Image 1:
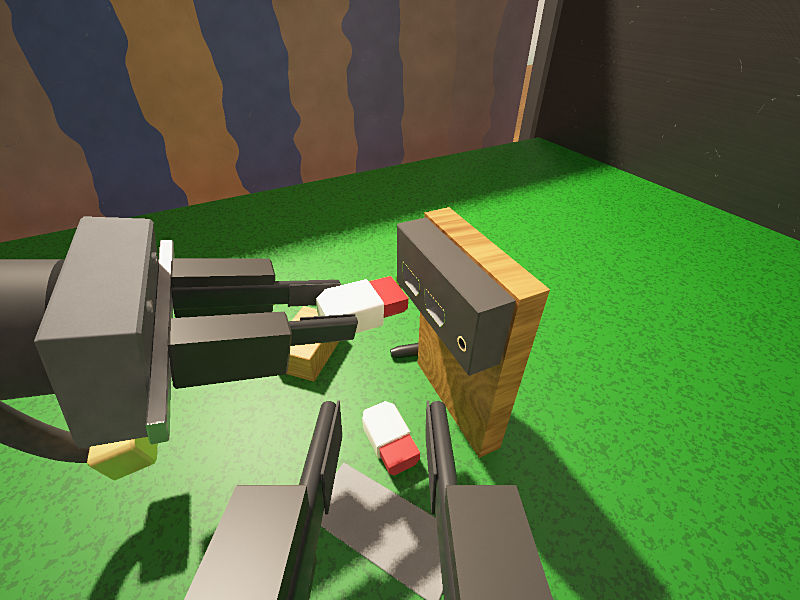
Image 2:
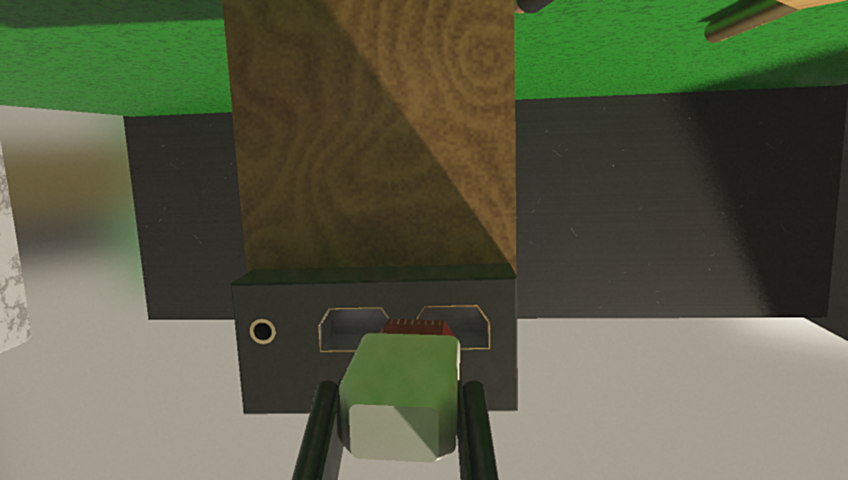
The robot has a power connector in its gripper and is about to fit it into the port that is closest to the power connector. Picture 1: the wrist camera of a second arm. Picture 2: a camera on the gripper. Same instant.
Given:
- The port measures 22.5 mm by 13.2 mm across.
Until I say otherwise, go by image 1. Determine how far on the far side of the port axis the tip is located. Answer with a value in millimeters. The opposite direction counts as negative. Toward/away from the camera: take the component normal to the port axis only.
-7.0

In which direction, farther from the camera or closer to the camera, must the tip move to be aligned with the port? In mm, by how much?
7.0 mm farther

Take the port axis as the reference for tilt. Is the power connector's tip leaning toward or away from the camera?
It's leaning away from the camera.

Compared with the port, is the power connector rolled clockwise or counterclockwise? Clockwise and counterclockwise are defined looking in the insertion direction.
Clockwise

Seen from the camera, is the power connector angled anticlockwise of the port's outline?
No

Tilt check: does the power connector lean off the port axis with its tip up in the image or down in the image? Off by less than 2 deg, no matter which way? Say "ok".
ok
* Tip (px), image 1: (399, 295)
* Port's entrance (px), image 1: (410, 280)
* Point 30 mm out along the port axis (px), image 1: (363, 293)
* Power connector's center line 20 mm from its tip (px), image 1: (366, 304)
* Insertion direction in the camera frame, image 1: [0.91, -0.27, 0.33]
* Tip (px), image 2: (416, 340)
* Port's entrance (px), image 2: (451, 327)
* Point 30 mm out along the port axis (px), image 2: (452, 367)
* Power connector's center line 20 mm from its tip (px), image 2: (408, 373)
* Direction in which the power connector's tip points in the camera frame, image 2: [0.09, -0.23, 0.97]
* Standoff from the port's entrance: 12.1 mm
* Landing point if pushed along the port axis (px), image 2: (418, 326)
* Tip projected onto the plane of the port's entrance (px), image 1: (417, 290)

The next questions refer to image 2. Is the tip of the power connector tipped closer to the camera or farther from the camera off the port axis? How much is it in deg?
4 deg closer
